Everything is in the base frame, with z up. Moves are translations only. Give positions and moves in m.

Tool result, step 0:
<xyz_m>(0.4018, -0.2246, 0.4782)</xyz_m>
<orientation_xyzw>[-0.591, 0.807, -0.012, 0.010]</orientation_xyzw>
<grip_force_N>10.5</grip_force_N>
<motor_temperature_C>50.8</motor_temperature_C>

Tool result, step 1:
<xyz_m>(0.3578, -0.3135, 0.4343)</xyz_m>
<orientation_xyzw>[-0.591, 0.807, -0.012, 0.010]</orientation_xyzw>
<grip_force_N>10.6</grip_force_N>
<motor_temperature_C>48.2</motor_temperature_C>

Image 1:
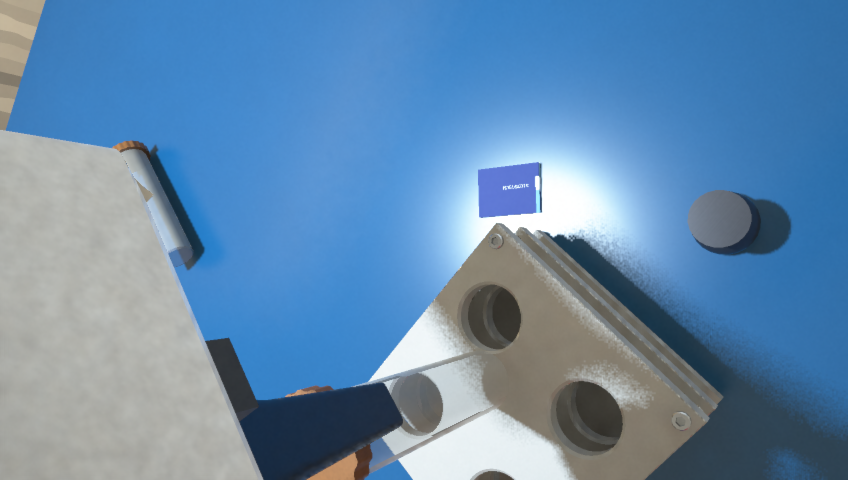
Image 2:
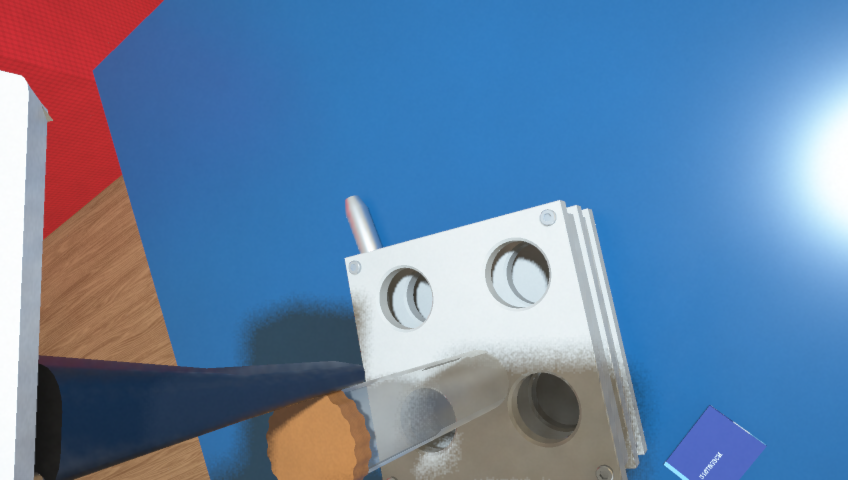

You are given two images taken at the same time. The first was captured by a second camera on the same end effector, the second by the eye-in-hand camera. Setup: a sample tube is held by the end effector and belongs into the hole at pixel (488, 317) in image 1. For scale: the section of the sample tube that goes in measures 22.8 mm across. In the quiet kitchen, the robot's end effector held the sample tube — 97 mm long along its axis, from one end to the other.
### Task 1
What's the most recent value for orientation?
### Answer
[-0.591, 0.807, -0.012, 0.010]
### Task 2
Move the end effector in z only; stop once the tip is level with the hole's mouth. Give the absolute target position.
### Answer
(0.3578, -0.3135, 0.4225)
